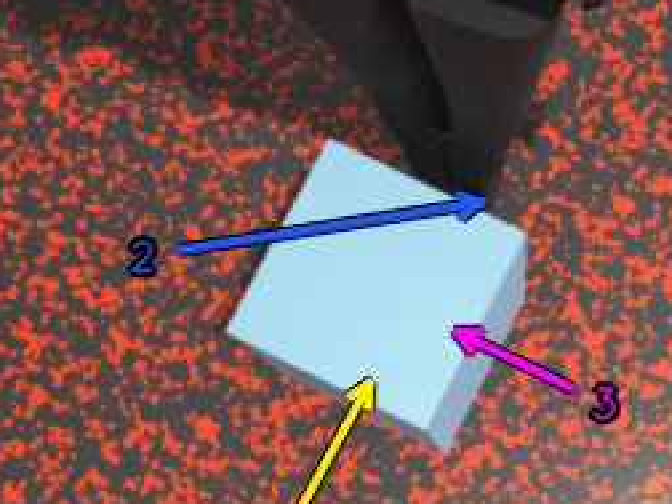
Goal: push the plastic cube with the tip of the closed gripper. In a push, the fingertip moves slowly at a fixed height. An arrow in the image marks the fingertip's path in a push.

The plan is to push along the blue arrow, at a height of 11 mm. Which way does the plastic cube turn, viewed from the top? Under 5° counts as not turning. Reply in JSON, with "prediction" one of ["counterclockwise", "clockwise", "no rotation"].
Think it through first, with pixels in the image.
The push goes from (179, 250) to (481, 202).
In the image, it goes mostly right.
The center of mass is at (392, 312). Projected to the push's height, it's at (399, 323).
The push's line passes above the center of mass.
Pushing right, above the center of mass, turns it clockwise.
Answer: {"prediction": "clockwise"}
